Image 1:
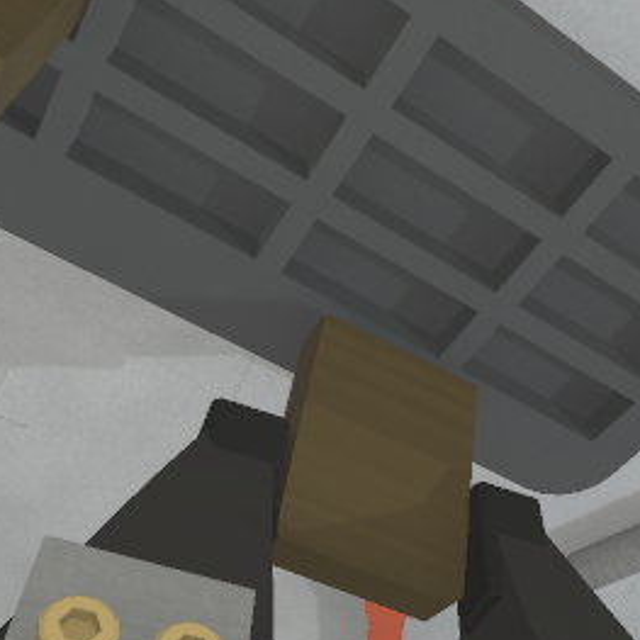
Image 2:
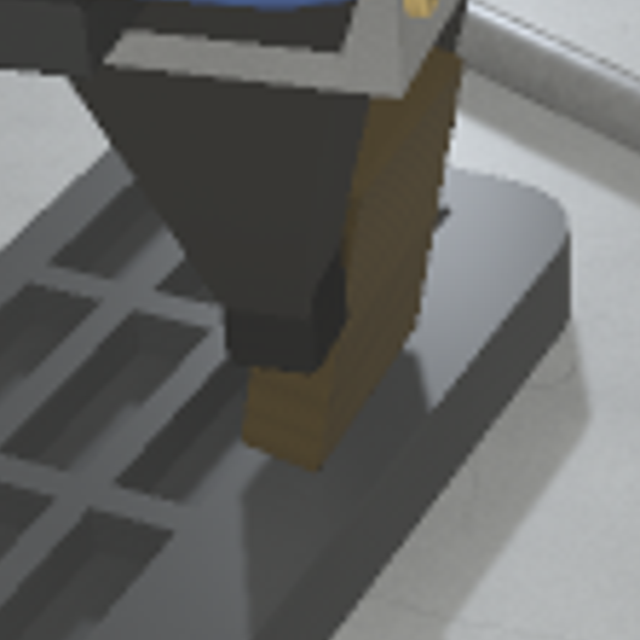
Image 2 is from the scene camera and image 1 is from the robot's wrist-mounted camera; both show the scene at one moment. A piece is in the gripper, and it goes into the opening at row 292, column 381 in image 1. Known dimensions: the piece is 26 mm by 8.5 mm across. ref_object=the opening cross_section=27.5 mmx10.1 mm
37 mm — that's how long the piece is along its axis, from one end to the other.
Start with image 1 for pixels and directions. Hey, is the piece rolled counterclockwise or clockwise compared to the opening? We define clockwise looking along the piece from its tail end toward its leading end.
counterclockwise
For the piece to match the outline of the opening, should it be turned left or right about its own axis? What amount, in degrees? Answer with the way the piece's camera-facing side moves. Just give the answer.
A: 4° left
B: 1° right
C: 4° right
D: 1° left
C
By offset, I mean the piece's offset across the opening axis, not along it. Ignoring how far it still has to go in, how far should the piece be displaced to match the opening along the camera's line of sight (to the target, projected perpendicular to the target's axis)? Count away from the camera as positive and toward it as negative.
-11.6 mm
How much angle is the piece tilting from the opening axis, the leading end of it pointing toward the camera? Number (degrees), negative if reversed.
+10
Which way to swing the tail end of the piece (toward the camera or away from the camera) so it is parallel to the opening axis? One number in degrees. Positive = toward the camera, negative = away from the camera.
+10
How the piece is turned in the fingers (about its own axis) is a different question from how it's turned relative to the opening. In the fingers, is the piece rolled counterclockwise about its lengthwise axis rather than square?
no
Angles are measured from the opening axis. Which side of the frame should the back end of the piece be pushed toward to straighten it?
Right
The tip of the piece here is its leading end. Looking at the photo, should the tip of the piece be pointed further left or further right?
It should be pointed further left.
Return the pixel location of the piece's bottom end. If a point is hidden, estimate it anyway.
(390, 362)
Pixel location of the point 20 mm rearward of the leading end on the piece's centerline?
(373, 469)
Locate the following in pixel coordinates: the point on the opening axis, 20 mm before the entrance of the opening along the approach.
(382, 379)
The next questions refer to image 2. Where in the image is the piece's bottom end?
(330, 389)
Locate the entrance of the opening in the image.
(221, 419)
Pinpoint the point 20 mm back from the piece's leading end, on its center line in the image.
(353, 242)
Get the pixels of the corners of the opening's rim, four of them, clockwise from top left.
(244, 337), (326, 358), (197, 508), (110, 484)
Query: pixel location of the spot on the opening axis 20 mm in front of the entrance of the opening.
(204, 258)
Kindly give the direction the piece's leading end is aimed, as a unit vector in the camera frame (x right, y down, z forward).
[-0.16, 0.77, 0.62]
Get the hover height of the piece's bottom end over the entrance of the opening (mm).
1.2 mm
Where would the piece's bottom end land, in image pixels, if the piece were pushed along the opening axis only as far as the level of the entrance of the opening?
(331, 398)
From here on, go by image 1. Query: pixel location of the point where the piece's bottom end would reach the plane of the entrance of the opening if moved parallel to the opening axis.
(390, 357)
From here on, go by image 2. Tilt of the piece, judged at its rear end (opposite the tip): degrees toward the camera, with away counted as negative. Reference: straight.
7°
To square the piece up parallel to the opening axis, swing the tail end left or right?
left
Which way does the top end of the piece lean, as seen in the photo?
Right
